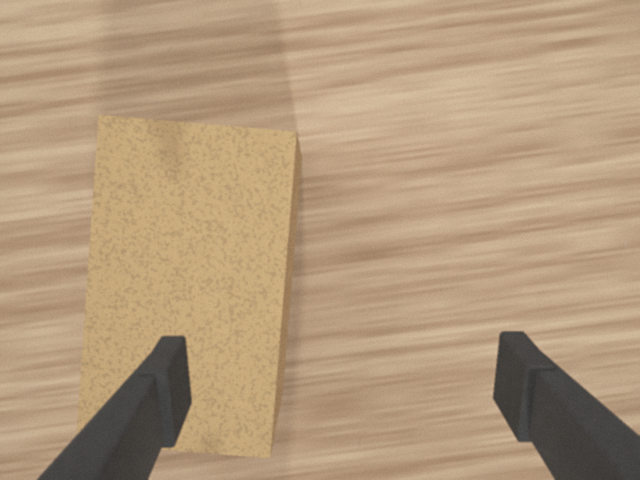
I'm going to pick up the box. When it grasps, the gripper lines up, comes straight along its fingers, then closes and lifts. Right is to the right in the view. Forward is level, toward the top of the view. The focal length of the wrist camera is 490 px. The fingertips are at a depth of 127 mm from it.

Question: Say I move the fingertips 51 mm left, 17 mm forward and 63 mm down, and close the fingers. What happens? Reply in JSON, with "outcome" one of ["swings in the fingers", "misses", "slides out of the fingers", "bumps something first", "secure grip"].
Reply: {"outcome": "secure grip"}
